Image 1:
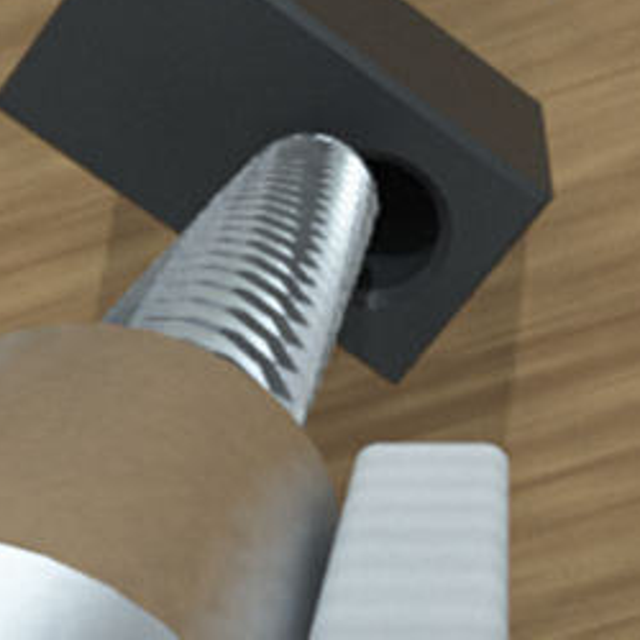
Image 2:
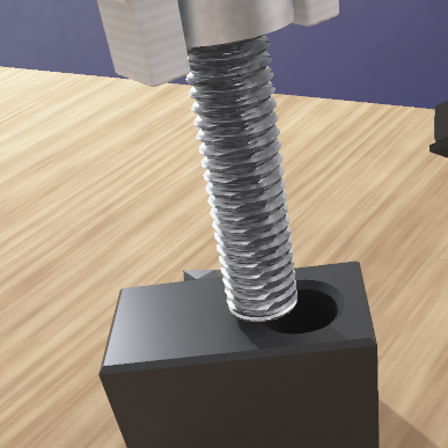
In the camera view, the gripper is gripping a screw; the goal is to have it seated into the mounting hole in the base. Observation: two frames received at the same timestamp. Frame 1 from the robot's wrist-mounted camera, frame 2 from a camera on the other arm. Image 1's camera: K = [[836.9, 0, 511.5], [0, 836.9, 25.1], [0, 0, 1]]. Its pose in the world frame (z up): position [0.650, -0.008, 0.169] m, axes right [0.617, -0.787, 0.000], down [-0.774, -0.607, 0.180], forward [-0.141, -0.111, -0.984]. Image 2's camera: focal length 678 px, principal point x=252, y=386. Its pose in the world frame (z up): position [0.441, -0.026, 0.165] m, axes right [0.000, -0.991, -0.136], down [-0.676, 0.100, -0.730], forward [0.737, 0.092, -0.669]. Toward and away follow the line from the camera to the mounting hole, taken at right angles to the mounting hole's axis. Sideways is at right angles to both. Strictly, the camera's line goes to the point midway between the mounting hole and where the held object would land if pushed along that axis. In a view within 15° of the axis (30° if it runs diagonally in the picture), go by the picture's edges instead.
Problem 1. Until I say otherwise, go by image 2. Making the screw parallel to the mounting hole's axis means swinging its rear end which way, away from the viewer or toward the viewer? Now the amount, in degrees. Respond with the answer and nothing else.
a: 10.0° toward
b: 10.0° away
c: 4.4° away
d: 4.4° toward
d
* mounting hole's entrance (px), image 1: x=367, y=230
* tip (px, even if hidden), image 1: x=309, y=197
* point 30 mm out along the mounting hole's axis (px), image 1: x=322, y=342
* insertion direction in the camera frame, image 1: [0.00, -0.18, 0.98]
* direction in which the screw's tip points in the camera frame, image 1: [-0.05, -0.12, 0.99]
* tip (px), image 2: x=263, y=304
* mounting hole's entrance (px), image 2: x=299, y=305
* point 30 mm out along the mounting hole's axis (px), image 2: x=288, y=208
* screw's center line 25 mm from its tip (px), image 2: x=251, y=220
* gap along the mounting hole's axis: 1.9 mm
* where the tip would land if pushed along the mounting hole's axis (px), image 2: x=264, y=309
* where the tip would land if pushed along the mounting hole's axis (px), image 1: x=312, y=192
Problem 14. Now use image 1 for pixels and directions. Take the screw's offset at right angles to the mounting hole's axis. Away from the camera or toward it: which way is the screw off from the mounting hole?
toward
